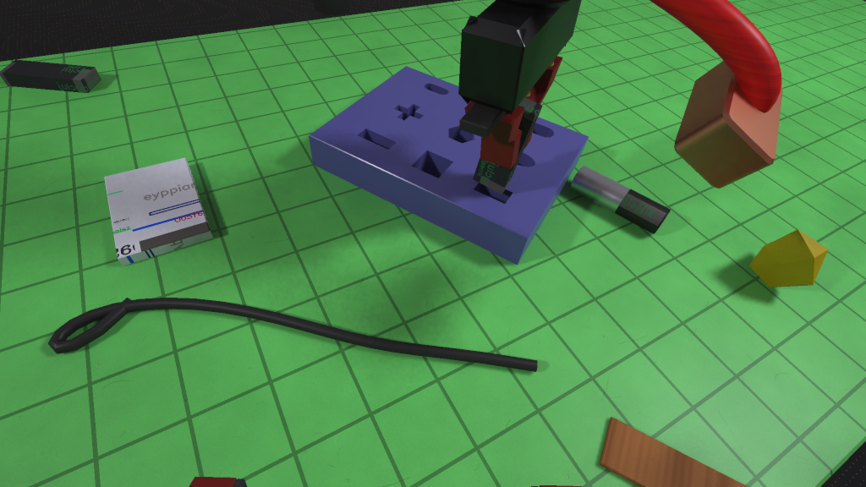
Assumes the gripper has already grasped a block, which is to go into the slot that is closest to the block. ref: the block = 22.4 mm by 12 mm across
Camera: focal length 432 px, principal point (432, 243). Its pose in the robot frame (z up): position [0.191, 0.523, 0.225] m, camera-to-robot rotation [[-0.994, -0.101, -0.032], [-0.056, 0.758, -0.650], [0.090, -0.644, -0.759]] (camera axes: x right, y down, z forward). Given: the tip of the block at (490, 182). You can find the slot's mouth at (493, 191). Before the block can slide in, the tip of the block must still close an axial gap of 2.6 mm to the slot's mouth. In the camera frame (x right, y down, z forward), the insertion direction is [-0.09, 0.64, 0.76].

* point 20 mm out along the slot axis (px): (499, 168)
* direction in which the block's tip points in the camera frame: [-0.15, 0.56, 0.82]
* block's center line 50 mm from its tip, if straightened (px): (506, 119)
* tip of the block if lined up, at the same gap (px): (494, 188)
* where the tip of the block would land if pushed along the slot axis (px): (489, 185)

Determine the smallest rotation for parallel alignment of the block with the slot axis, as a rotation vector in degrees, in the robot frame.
[6, 4, 0]

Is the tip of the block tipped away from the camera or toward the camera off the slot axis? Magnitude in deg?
away, 5°

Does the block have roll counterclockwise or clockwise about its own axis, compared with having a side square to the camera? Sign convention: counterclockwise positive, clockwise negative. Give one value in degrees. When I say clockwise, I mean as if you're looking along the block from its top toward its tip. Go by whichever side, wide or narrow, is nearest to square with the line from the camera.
-11

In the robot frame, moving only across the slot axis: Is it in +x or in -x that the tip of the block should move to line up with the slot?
-x

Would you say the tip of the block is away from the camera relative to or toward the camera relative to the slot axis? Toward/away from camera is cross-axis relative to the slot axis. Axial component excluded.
away

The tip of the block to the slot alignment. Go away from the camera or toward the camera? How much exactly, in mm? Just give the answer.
toward, 5 mm

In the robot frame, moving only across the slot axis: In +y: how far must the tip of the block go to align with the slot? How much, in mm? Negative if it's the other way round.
6

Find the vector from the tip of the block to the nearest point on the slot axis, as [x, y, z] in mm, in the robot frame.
[-2.2, 5.7, 0.0]

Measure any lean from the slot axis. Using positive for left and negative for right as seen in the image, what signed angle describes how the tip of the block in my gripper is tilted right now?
5°

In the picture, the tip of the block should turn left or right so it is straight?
right
